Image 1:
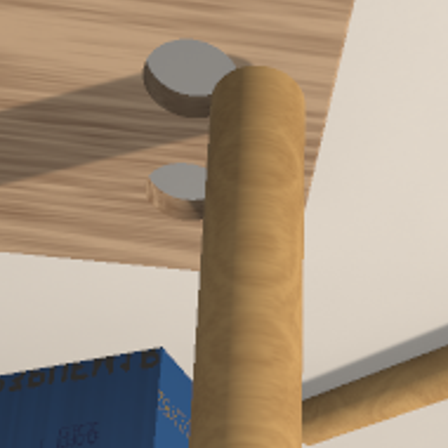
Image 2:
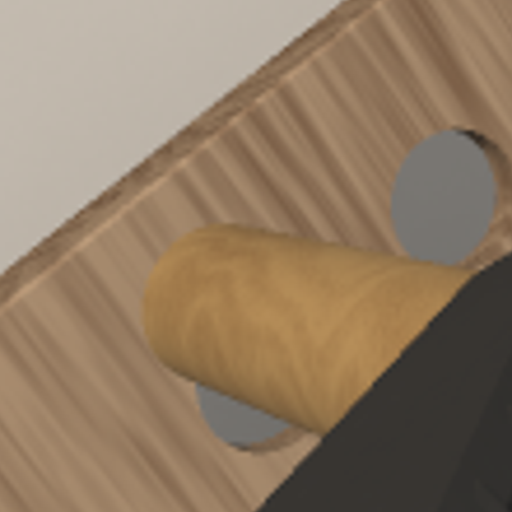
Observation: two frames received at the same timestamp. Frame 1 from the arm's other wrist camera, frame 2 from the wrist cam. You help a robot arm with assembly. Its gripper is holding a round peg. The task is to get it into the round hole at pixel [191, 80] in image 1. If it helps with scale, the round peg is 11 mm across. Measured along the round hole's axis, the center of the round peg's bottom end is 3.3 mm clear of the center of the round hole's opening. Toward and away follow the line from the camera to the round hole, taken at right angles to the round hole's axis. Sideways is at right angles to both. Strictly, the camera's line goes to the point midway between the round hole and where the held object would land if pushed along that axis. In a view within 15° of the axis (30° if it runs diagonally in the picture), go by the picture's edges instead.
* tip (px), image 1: (258, 104)
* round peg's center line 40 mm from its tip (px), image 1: (246, 409)
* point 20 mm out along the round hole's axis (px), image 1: (181, 217)
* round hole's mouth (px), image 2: (270, 372)
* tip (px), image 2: (218, 301)
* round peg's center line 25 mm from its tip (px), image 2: (363, 346)
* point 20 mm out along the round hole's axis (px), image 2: (385, 415)
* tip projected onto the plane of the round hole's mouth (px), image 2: (202, 297)
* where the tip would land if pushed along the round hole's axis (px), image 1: (258, 83)
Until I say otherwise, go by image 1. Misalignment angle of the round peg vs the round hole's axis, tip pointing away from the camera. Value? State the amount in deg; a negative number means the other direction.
0.0
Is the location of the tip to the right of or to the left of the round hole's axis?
right
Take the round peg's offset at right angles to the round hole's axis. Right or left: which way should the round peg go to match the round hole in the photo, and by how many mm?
Left, 7.9 mm
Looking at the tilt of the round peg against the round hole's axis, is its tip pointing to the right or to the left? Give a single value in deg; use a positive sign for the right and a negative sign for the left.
0.0
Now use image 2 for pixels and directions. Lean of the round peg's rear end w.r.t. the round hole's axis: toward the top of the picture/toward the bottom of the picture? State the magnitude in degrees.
0.0 deg
